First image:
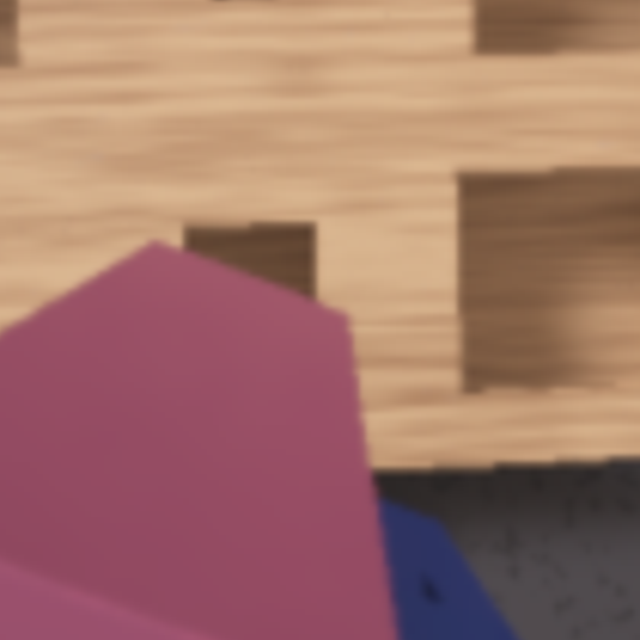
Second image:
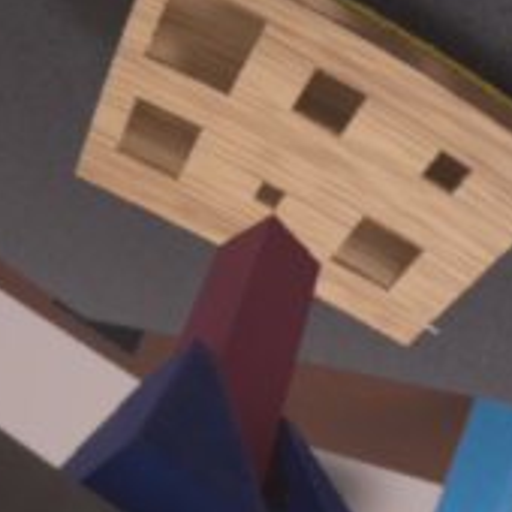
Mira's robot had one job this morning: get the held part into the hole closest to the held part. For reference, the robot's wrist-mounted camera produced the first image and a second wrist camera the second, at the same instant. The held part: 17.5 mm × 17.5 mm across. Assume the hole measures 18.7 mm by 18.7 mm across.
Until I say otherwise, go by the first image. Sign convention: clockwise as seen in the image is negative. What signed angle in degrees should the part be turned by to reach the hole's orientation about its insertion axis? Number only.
23

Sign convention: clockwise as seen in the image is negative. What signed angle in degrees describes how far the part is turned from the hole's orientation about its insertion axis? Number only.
-23
